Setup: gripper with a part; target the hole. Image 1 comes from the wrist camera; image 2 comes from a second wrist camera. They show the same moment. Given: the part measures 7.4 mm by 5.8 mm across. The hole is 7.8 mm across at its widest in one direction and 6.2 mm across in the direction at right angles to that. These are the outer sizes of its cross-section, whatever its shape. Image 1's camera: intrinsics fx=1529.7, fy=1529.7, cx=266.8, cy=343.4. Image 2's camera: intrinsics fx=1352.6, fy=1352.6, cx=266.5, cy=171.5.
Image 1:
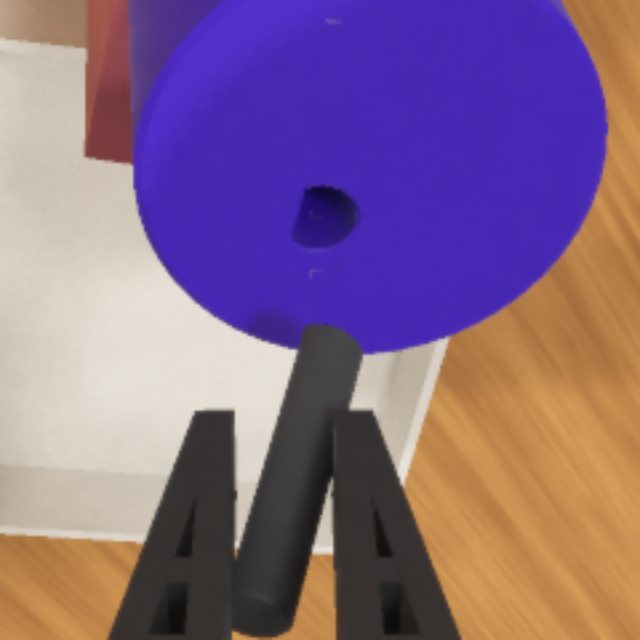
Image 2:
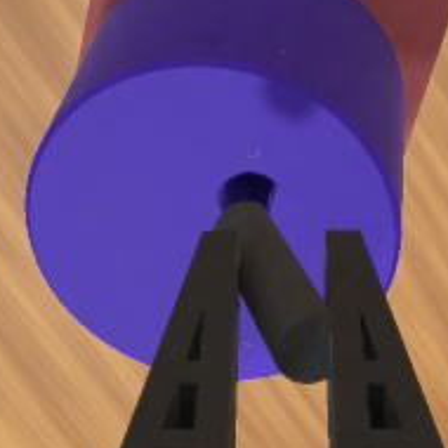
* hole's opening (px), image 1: (320, 219)
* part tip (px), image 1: (326, 346)
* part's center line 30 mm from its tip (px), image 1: (254, 603)
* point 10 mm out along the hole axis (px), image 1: (331, 275)
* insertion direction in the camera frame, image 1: [-0.08, -0.62, 0.78]
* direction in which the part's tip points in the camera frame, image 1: [0.23, -0.74, 0.63]
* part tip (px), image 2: (244, 230)
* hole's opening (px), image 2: (251, 200)
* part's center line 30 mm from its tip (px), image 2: (309, 344)
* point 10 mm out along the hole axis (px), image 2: (242, 243)
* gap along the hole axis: 1.50 cm
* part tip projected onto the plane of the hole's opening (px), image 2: (258, 166)
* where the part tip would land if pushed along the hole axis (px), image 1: (310, 259)
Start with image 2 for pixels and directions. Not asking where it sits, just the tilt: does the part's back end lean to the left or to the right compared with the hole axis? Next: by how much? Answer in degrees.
right, 16°
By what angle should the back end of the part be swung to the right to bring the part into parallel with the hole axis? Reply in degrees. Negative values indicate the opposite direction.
-16
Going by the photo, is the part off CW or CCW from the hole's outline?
It's off 14° CCW.
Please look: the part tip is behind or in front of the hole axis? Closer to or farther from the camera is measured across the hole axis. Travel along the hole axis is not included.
in front
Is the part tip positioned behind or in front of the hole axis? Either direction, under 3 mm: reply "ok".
in front
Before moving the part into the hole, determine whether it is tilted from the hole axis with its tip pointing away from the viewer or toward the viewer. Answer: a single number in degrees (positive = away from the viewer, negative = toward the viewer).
+14
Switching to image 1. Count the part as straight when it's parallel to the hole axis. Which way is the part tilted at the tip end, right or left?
Right
